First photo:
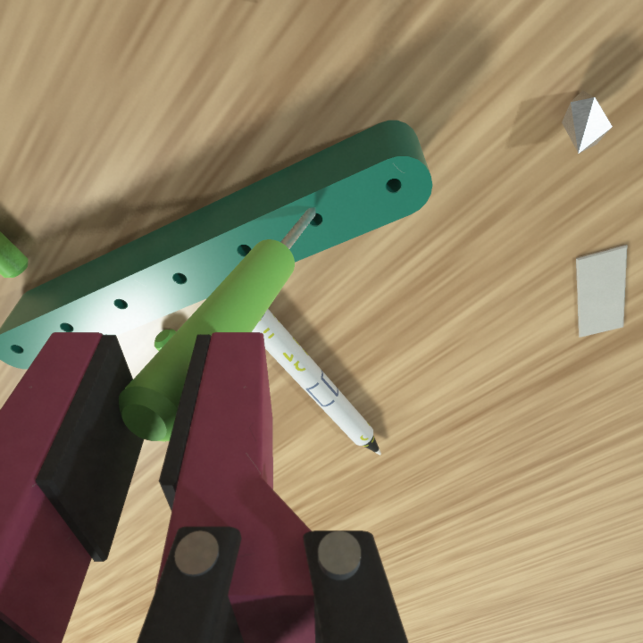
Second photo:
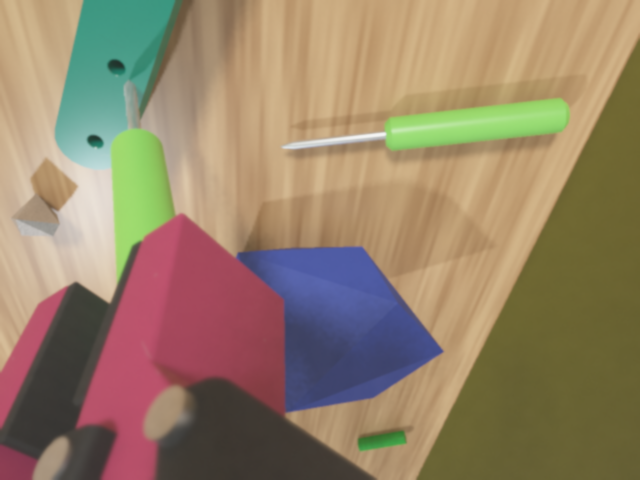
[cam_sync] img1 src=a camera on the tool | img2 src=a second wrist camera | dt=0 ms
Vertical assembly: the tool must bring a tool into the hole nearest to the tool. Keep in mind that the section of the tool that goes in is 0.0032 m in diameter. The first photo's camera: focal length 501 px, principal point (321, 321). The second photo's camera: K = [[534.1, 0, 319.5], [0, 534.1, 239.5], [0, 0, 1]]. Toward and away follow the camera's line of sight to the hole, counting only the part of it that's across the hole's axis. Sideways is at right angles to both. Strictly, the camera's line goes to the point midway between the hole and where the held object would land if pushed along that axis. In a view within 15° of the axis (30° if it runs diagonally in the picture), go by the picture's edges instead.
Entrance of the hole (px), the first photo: (315, 219)
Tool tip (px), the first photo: (315, 207)
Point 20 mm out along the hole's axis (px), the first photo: (314, 254)
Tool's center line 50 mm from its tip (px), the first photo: (260, 276)
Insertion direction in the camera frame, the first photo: [0.00, -0.68, 0.74]
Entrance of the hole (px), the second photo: (116, 67)
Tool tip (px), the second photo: (129, 80)
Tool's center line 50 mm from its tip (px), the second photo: (139, 171)
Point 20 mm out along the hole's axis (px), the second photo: (94, 101)
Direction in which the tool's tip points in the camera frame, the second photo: [-0.31, -0.63, 0.72]
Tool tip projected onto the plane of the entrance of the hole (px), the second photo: (129, 80)
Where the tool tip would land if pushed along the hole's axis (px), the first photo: (315, 207)
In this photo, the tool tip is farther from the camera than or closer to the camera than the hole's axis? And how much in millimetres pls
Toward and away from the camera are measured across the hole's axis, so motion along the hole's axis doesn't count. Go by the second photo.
Farther, 1 mm
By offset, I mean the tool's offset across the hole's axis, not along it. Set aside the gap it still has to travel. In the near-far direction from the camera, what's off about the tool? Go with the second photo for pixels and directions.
It's too far from the camera.
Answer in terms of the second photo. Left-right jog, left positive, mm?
5 mm
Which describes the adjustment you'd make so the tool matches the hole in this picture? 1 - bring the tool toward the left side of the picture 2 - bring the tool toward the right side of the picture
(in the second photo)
1
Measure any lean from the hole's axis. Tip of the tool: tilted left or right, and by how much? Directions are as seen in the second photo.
Left by 13°
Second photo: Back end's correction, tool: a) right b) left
b
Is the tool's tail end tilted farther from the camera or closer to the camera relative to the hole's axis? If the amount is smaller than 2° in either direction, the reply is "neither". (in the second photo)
Closer
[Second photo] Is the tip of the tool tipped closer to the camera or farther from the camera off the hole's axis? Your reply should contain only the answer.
Farther
